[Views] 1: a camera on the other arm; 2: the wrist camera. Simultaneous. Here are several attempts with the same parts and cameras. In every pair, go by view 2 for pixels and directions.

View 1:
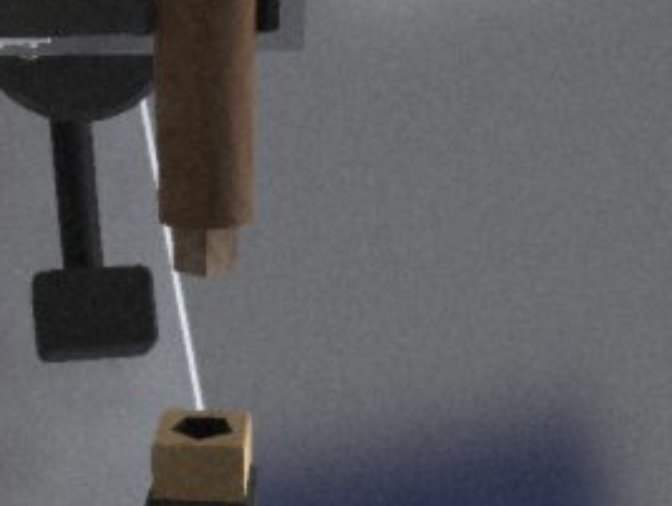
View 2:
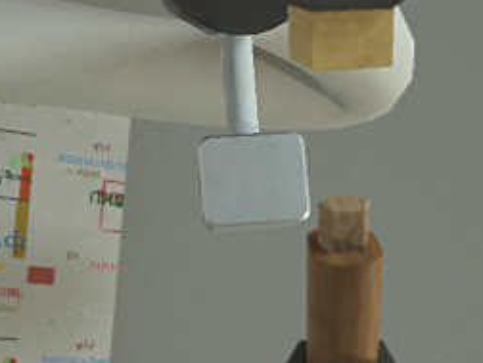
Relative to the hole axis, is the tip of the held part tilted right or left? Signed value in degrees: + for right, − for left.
1.2
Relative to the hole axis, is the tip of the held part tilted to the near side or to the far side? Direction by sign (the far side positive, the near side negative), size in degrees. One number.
-3.2
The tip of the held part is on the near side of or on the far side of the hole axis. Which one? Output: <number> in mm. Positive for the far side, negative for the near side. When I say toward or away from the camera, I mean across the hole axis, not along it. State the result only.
-3.2
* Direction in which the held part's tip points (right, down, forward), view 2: [0.01, -0.87, -0.49]

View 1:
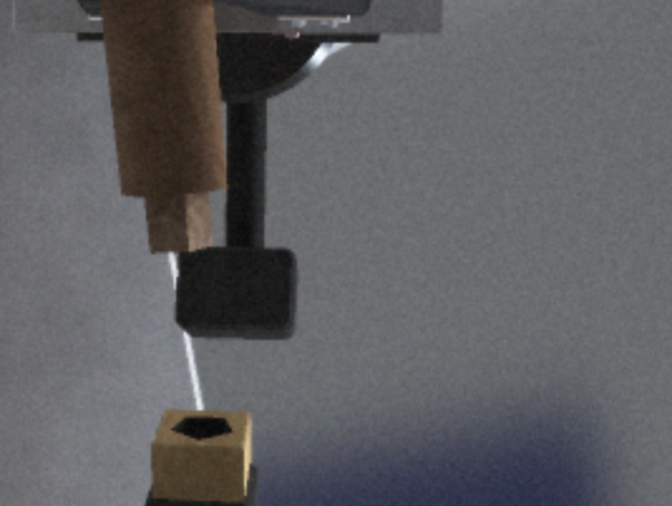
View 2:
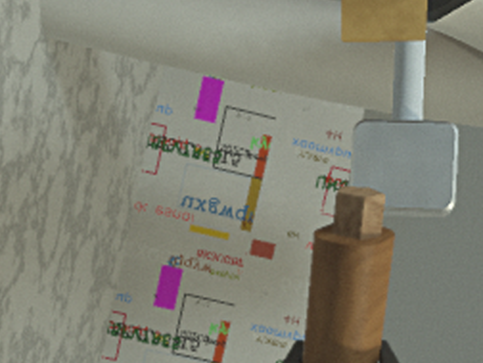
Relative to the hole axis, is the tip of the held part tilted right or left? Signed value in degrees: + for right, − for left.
5.4
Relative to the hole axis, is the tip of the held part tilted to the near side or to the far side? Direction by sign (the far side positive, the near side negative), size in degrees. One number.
5.5
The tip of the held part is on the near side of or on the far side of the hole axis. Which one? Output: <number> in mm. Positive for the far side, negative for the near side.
-0.9
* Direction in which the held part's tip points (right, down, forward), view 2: [0.09, -0.93, -0.35]

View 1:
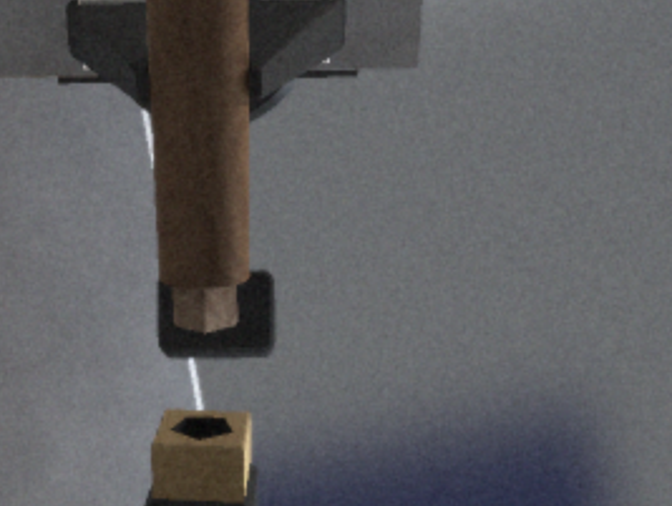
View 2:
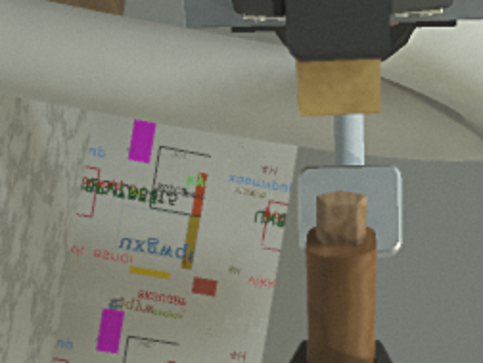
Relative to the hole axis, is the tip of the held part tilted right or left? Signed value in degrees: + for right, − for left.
1.3
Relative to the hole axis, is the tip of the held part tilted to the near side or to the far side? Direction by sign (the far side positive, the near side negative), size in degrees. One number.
-2.1
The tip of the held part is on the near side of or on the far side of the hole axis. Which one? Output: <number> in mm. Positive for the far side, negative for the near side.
-4.4
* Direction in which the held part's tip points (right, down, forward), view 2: [-0.01, -0.90, -0.44]

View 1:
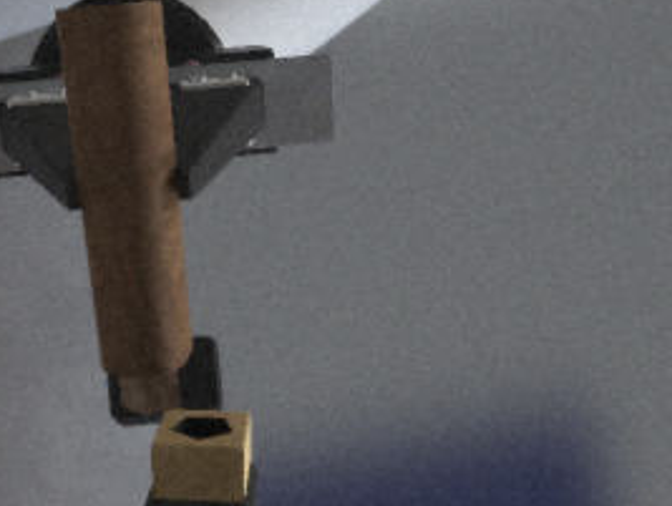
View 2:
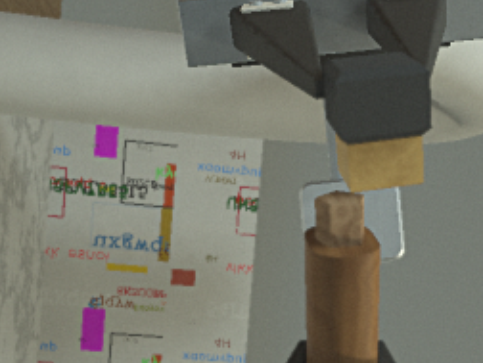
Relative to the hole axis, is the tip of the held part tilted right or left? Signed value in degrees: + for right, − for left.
4.6
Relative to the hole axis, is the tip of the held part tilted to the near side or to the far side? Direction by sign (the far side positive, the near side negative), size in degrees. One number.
0.8
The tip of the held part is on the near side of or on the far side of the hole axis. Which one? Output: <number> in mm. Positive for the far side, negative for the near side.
-9.6
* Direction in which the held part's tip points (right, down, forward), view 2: [-0.01, -0.90, -0.44]
